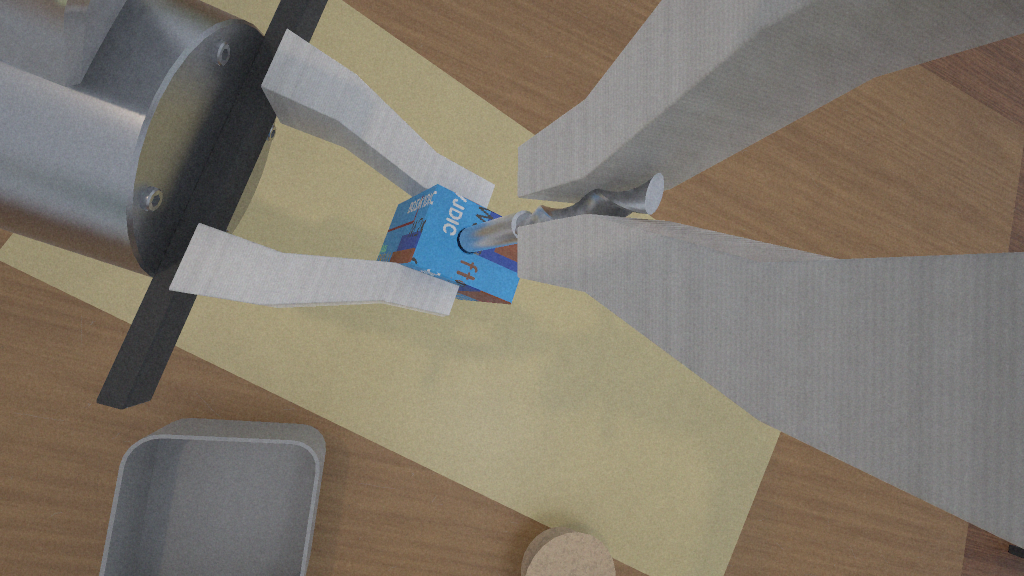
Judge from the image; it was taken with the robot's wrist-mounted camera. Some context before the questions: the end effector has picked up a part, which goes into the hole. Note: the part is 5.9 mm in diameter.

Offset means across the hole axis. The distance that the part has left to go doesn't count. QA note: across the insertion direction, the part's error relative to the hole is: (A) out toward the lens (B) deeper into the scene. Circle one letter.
A
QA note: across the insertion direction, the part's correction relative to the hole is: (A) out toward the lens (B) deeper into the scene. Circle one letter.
B
